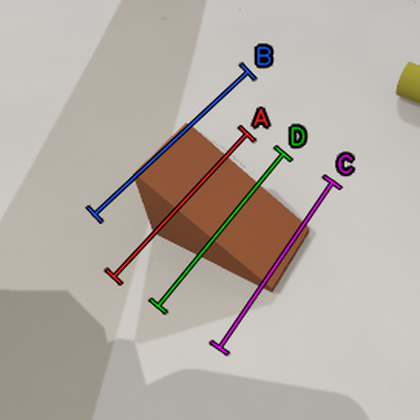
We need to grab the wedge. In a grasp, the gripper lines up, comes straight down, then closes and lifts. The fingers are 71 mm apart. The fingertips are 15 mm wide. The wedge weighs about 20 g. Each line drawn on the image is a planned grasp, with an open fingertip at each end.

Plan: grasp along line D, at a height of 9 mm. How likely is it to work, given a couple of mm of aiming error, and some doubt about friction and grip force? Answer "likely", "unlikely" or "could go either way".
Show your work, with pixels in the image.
Open fingertips: [158, 306] and [283, 153]
Way in: clear.
The fingers overlap it by 14 mm from their tips.
Width at the pads: 25 mm
Once gripped, the pads press on it head-on.
Weight: about 20 g
Center of mass: [212, 206], 6 mm horizontally from the middle of where it's gripped
The pads can hold that.
Answer: likely
